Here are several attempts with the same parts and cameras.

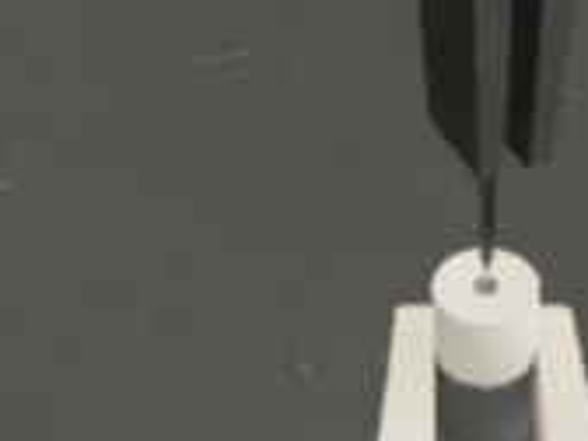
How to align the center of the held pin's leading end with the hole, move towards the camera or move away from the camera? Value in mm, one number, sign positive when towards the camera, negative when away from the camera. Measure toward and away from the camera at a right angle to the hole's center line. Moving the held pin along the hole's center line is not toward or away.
0.0
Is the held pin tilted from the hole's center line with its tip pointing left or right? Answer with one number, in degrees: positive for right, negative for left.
0.0
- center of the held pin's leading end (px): (486, 272)

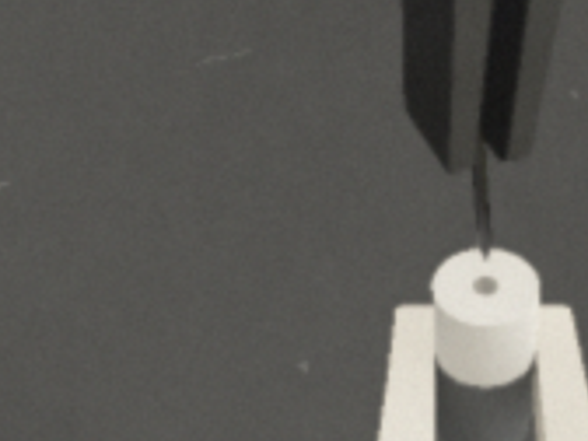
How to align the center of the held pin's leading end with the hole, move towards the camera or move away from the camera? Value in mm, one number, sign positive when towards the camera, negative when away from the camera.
+1.2
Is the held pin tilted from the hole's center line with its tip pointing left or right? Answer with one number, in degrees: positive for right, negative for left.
+3.9
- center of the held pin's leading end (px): (486, 261)

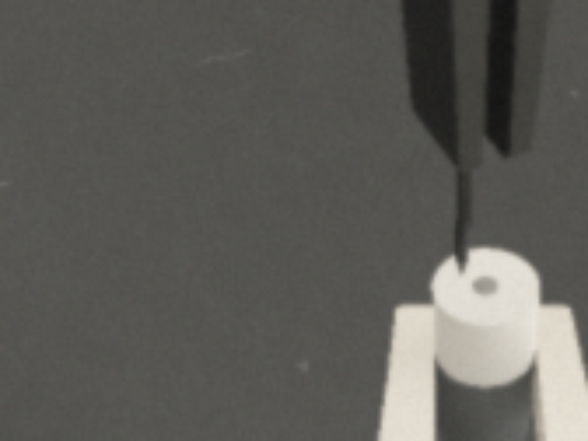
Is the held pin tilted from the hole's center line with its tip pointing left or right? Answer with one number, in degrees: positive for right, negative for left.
-0.8
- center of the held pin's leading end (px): (461, 275)

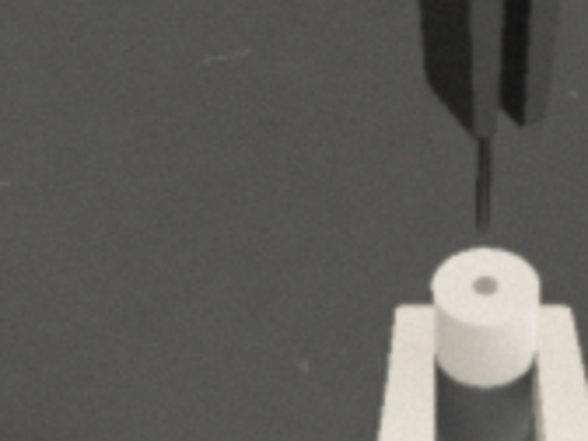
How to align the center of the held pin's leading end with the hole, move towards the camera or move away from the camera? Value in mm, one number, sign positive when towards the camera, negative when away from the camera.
+5.4
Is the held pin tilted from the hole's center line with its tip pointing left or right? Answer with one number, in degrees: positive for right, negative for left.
+0.2
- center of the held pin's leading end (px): (482, 239)

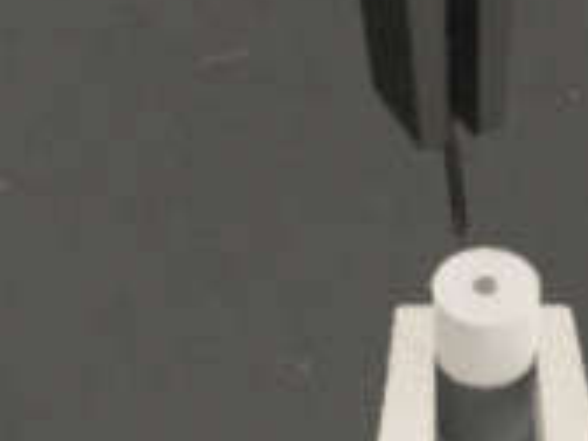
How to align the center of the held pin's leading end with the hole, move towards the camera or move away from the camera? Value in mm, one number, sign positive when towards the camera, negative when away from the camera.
-3.2
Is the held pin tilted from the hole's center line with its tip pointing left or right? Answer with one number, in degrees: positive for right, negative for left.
+5.2
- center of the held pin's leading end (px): (463, 245)

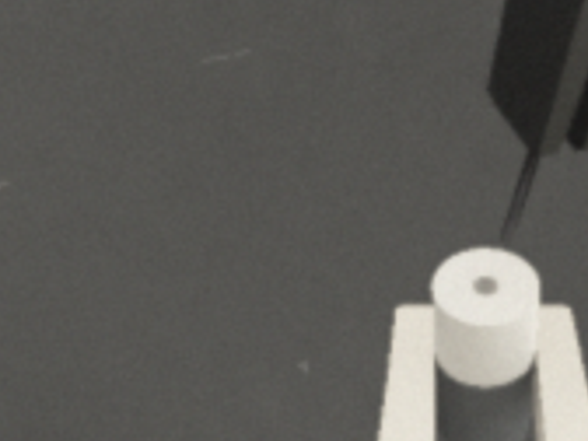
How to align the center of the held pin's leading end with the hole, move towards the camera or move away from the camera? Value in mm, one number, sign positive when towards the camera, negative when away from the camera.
+8.5
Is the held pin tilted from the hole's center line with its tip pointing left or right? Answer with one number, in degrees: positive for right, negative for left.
-11.5
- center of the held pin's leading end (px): (504, 246)

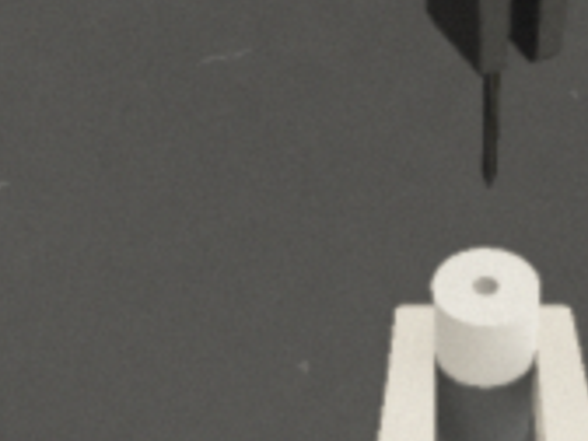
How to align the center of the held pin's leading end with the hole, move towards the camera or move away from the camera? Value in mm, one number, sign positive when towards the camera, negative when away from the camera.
+0.1
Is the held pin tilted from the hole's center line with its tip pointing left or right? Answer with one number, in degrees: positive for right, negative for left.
0.0
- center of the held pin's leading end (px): (488, 189)

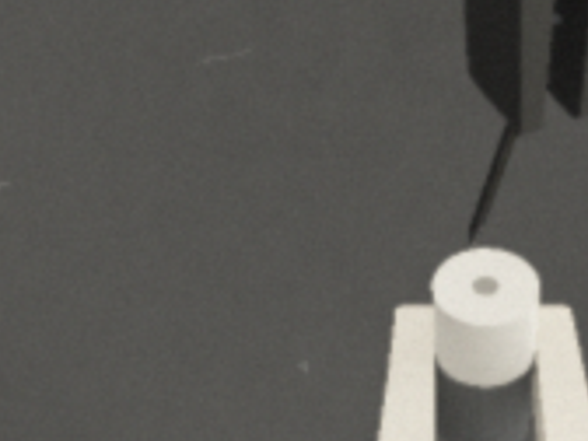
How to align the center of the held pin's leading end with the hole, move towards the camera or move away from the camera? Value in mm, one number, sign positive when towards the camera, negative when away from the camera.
+0.8
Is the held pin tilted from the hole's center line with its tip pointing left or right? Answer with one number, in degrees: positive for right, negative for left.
-16.0
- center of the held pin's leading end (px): (469, 245)
